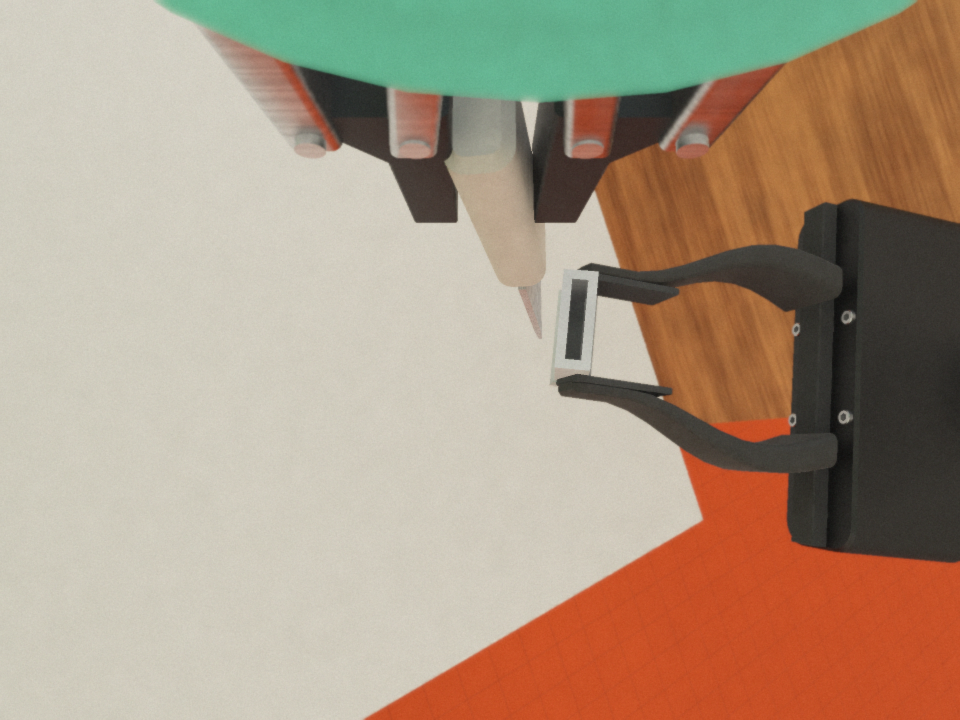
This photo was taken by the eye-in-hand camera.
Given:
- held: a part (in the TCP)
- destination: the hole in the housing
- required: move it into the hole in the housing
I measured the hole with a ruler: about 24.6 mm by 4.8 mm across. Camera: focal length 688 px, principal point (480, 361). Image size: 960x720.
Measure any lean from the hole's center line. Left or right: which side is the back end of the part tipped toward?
Left
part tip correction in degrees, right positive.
-4
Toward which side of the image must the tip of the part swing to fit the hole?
Left
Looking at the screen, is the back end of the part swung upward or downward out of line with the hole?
upward
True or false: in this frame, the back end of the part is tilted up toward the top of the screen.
True
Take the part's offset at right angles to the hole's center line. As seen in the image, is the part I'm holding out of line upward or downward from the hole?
upward
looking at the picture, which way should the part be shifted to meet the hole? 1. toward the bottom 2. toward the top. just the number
1
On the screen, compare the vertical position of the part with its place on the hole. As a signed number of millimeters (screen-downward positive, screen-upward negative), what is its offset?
-4.6 mm
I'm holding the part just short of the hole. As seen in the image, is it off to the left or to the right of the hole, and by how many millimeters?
To the left, 10.8 mm
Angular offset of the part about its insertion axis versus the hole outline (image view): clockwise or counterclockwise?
counterclockwise
